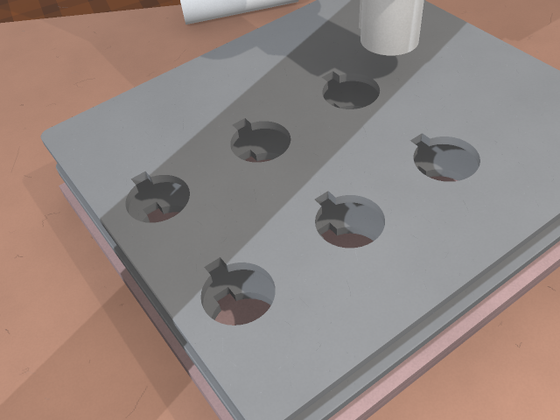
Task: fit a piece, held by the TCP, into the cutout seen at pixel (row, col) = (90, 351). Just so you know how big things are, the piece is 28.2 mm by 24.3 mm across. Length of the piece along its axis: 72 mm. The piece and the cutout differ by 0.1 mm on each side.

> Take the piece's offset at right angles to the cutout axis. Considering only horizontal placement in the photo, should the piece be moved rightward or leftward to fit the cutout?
It should be moved leftward.
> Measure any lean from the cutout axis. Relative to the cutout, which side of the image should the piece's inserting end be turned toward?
Right
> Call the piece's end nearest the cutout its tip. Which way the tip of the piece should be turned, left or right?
It should be turned to the right.
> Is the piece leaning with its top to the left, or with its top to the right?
Top to the right
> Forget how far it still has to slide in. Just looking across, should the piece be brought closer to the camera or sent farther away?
closer
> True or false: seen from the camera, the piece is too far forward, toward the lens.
False
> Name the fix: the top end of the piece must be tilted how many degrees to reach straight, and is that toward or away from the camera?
3 degrees toward the camera
